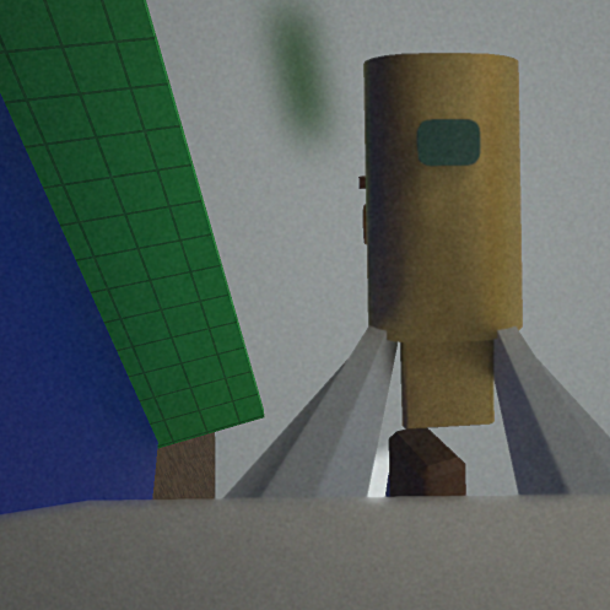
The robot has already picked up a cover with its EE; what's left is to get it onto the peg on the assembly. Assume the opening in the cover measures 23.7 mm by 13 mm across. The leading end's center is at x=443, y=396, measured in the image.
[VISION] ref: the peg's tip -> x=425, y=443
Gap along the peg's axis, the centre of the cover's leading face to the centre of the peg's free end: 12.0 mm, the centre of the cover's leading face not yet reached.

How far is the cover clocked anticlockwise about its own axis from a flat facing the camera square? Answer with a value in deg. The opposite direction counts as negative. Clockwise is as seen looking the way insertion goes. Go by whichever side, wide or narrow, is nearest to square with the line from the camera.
4
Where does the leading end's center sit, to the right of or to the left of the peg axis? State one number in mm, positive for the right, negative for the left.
4.5
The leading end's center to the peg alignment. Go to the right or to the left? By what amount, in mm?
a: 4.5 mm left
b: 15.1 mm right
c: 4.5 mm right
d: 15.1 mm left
a
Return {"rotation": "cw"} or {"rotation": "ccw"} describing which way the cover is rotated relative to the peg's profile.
{"rotation": "cw"}
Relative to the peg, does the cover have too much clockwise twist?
Yes.
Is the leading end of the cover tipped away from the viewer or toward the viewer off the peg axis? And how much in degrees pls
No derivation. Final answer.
0°
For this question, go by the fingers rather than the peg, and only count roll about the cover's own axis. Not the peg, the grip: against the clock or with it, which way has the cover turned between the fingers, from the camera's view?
against
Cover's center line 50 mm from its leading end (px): x=439, y=189
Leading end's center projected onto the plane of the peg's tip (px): x=443, y=444
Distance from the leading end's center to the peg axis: 4.5 mm
